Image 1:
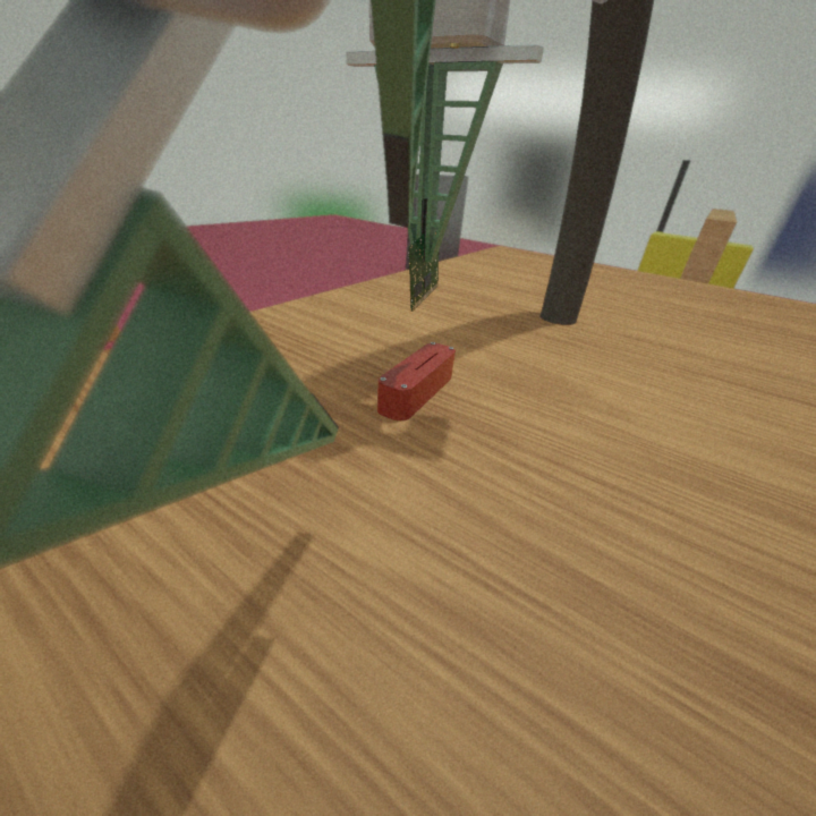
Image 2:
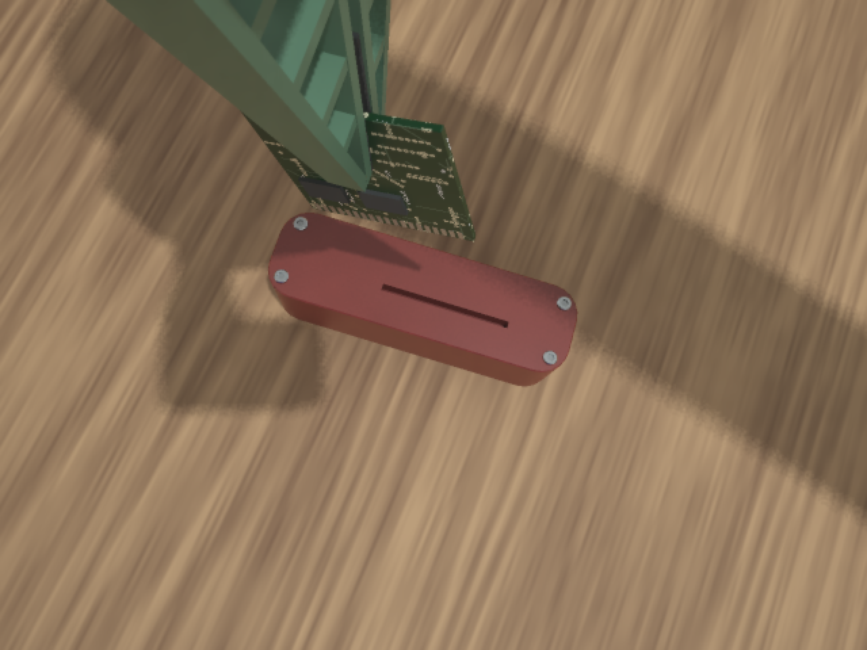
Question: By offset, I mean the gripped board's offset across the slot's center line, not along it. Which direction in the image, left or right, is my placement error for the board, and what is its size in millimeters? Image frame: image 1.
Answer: Left, 6.8 mm

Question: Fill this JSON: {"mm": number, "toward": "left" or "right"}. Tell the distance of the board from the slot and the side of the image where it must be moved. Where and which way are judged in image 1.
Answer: {"mm": 6.8, "toward": "right"}

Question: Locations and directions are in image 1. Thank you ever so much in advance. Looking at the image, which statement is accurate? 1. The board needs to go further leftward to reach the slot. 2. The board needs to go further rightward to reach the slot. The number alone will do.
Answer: 2

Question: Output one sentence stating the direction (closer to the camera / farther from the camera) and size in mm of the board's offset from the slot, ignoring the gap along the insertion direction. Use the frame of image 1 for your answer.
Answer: The board is 16.7 mm closer to the camera.

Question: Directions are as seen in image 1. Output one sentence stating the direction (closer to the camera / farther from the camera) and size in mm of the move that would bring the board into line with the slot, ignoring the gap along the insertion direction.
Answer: Move it 16.7 mm farther from the camera.

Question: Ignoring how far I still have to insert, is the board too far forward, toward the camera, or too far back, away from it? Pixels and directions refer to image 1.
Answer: It's too far forward.

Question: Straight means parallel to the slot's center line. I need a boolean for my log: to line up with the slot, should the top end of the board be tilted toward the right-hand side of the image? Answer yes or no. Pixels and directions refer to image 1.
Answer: yes

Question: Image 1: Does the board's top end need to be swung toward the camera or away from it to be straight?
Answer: The top end needs to be swung away from the camera.

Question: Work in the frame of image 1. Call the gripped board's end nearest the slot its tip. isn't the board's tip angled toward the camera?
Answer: no

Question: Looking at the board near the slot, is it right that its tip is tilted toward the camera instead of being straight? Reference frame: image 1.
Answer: No
